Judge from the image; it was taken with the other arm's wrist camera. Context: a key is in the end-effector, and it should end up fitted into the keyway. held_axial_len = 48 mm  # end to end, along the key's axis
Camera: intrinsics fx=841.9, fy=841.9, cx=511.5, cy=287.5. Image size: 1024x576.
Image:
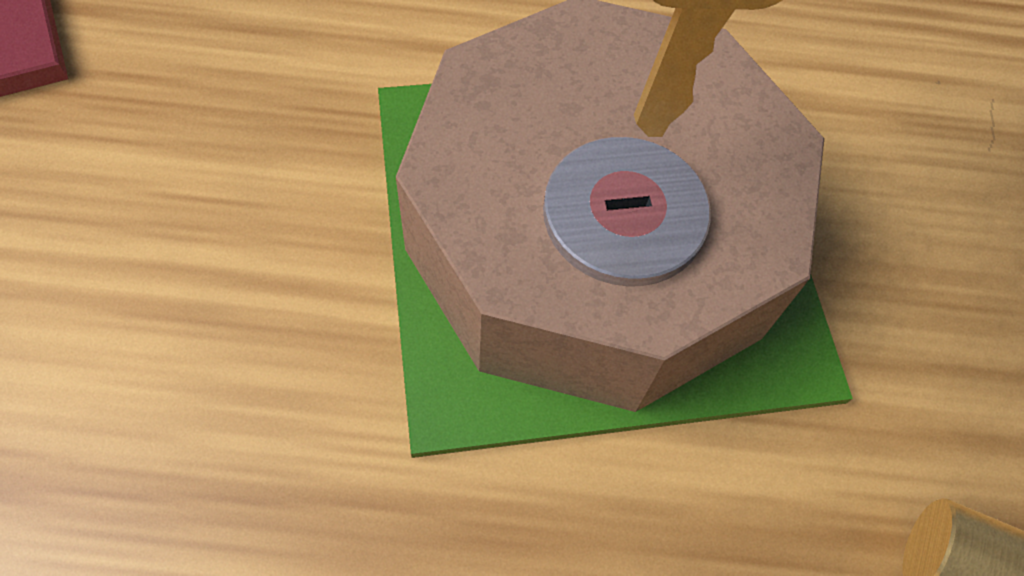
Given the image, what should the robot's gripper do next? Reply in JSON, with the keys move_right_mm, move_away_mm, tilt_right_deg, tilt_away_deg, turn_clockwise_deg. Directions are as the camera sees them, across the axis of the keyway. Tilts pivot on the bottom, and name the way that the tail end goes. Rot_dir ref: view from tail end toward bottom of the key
{"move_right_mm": -0.4, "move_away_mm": -1.0, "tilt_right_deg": -4, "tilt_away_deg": -7, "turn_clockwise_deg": 0}
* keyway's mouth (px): [628, 203]
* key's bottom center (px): [653, 132]
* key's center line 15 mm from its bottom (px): [683, 62]
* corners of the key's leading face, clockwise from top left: [645, 127], [659, 127], [662, 136], [648, 137]
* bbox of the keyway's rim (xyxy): [604, 195, 652, 211]
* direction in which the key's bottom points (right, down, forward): [-0.15, 0.53, 0.84]
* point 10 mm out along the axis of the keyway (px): [638, 172]
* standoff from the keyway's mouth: 20.1 mm
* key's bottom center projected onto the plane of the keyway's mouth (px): [632, 199]
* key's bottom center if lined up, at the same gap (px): [649, 136]
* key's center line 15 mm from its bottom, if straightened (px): [674, 69]
